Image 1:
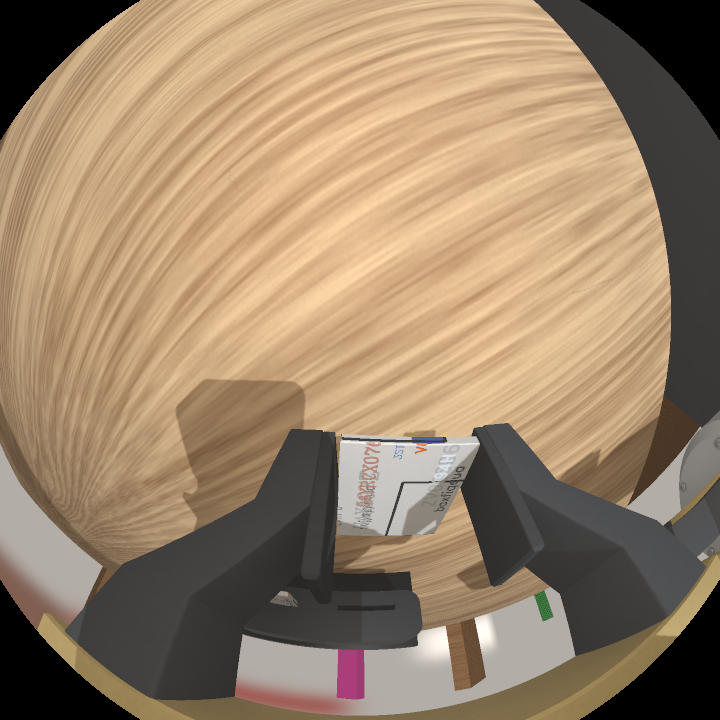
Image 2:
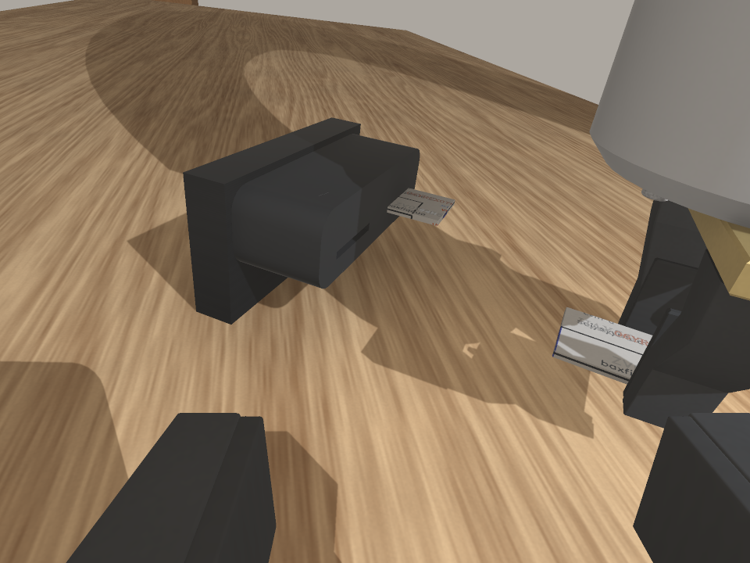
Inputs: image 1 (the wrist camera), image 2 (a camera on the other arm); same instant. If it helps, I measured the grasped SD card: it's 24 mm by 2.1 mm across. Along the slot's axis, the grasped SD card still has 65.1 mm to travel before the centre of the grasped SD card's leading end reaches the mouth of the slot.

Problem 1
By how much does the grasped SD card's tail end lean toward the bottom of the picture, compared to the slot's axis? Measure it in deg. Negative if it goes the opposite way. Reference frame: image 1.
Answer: 0

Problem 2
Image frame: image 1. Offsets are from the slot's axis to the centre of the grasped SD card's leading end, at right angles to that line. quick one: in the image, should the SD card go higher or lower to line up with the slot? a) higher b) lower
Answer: b

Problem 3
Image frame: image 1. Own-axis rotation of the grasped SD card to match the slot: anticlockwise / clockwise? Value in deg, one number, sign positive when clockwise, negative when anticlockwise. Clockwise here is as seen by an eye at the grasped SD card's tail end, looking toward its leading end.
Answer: 0

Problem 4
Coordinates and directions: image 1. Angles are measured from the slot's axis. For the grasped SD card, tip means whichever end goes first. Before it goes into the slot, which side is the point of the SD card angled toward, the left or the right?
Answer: It's angled toward the left.

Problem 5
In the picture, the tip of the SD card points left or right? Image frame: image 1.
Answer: left
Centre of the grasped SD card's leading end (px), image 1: [386, 532]
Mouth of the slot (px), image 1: [366, 608]
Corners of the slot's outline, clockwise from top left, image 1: [337, 605], [395, 604], [395, 609], [337, 610]
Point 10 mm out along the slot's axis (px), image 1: [366, 603]
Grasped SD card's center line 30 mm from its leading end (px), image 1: [411, 448]
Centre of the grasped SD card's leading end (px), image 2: [559, 330]
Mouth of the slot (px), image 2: [353, 240]
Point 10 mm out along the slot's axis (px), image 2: [383, 248]
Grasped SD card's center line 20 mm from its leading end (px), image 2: [636, 357]
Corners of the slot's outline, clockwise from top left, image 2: [336, 252], [369, 222], [368, 229], [336, 259]
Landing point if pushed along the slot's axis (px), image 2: [346, 263]
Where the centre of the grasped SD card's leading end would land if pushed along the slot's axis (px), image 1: [374, 594]

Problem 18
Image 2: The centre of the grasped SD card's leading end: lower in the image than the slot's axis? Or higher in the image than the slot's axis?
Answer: Lower

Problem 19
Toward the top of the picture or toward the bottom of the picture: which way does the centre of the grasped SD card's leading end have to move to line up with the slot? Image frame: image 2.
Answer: Up
